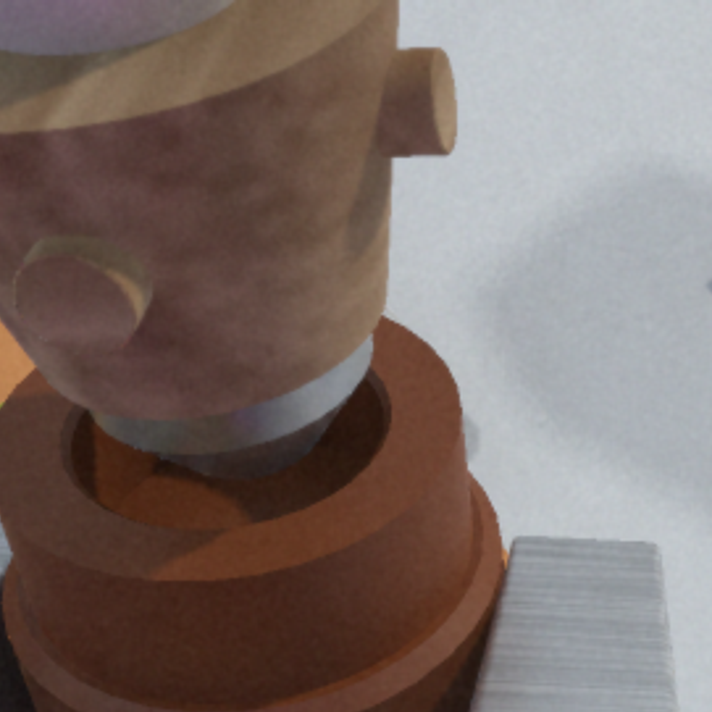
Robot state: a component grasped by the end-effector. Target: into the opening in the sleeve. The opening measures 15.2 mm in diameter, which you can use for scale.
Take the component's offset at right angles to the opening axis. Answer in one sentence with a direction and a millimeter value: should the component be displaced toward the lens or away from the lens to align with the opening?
It should be displaced 2 mm away from the lens.

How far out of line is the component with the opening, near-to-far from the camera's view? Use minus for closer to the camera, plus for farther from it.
-2 mm

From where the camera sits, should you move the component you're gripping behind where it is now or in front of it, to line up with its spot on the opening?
Behind

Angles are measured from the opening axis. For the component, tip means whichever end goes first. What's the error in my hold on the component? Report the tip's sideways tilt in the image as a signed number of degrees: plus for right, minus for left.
5°

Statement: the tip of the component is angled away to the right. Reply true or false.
true

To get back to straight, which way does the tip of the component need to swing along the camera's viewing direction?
Away from the camera

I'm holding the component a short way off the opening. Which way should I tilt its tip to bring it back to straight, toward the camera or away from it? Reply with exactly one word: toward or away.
away

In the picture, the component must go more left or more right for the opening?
More left

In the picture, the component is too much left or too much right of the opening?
Too much right
